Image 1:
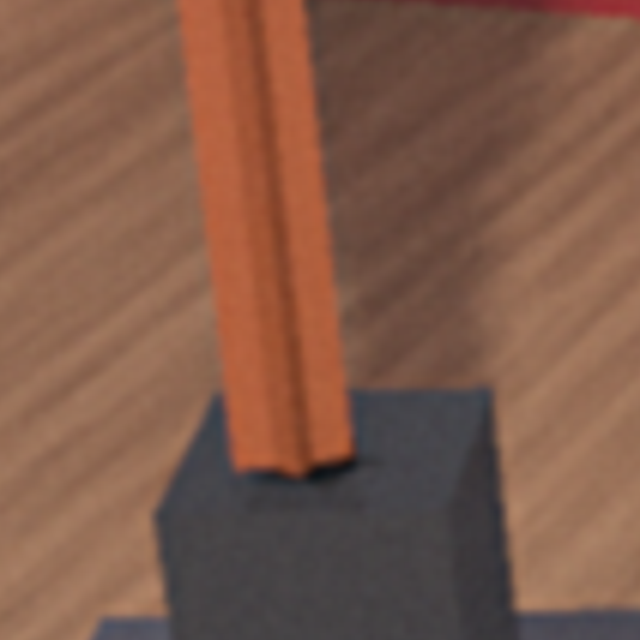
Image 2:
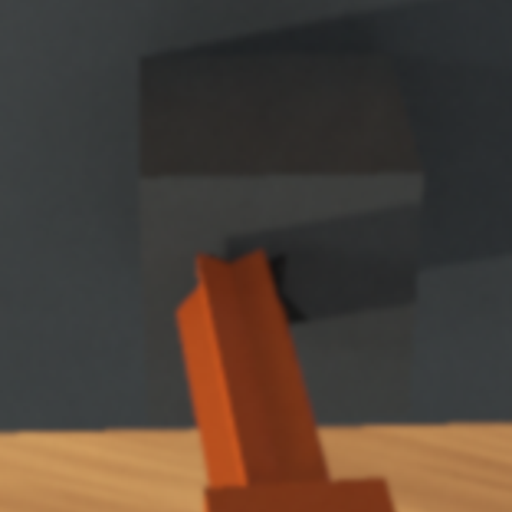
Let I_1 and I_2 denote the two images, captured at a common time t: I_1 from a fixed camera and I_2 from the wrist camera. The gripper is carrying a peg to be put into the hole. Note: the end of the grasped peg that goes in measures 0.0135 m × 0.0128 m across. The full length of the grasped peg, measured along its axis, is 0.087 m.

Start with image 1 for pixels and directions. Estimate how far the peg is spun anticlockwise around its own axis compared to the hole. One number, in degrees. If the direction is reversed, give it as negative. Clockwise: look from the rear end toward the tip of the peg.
0

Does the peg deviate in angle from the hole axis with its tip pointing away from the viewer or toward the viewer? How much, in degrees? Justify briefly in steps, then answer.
Tip at (291,454)
50 mm back along its center line: (242,34)
If it were straight, that would be at (237,44)
The difference has a component of 10.0 px away from the viewer
At about 2.87 px/mm, that's 10.0 / 2.87 = 3.5 mm
Its rear end leans asin(3.5 / 50) = 4° that way, so its tip points toward the viewer
So: Toward, 4 deg

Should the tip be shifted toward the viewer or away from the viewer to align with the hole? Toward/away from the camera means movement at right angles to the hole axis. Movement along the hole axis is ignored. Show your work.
Image 1: tip at (291,454), hole at (319,463)
Image 2: tip at (229,292), hole at (247,303)
Let g be the gap along the axis, d the offset away from image 1's camera, and s the offset to the right in image 1
s ≈ -3.0 mm
In image 1 it looks 1.4 mm out along the axis: 0.92 g + 0.4 d = 1.4
In image 2 it looks -2.1 mm across the axis (right is positive): 0.99 d + 0.15 s = -2.1
Solving: g = 2.2 mm, d = -1.7 mm
So: Away
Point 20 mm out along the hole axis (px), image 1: (299,305)
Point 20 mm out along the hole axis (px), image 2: (254,378)
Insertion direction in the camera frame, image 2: [-0.04, -0.61, 0.80]
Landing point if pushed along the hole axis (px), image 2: (229,284)
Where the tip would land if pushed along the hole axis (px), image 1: (293,472)

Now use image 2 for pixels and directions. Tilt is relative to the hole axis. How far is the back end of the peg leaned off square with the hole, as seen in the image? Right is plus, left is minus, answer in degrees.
4°

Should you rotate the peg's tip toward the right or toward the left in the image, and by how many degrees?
Toward the right, 4°
